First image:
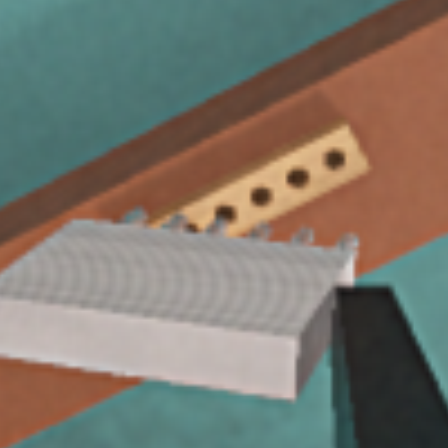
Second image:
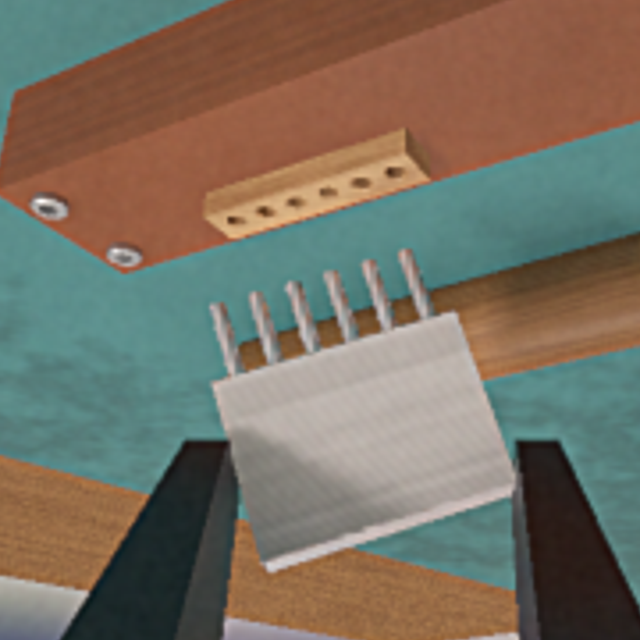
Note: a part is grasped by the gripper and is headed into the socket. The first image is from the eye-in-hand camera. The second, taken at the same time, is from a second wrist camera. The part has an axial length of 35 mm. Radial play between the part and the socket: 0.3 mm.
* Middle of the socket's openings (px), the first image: (242, 206)
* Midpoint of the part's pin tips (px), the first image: (241, 227)
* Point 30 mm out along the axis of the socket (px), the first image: (251, 312)
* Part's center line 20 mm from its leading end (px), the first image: (183, 289)
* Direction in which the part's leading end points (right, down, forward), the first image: [0.31, -0.31, 0.90]
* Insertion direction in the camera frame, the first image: [-0.02, -0.38, 0.93]
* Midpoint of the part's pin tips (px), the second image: (312, 279)
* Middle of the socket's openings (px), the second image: (312, 199)
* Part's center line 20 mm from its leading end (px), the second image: (356, 416)
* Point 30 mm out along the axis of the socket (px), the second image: (298, 407)
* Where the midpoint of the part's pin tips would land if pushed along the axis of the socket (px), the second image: (317, 206)
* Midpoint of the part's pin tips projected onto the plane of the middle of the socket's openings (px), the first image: (239, 193)
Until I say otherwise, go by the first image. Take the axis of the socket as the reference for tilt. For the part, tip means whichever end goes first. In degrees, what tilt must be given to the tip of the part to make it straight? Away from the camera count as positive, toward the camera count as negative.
-5°
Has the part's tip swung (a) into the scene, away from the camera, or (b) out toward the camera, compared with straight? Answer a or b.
a
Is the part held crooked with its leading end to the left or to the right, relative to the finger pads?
Right
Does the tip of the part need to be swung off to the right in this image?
No.
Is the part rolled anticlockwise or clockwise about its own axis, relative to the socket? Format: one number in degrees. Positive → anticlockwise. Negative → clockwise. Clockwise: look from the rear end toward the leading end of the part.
-28
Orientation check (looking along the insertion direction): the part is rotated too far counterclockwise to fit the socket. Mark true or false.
False
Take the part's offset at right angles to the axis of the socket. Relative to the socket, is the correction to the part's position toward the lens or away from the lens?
Away from the lens
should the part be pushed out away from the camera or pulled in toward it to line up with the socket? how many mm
pushed out away from the camera, 1.7 mm
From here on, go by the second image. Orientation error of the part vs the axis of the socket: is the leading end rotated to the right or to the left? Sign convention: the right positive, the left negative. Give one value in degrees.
-19
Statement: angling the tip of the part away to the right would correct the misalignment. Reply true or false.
true
